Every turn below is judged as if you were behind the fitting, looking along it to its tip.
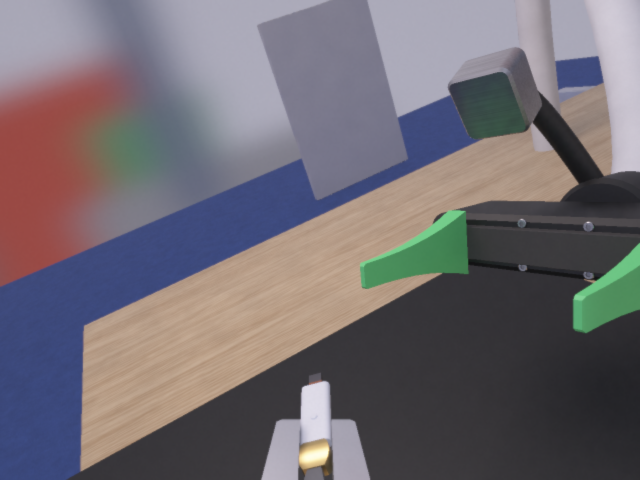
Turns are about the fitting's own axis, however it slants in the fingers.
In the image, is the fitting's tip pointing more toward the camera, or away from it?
Away
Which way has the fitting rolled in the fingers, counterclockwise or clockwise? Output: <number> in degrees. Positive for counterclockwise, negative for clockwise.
+18
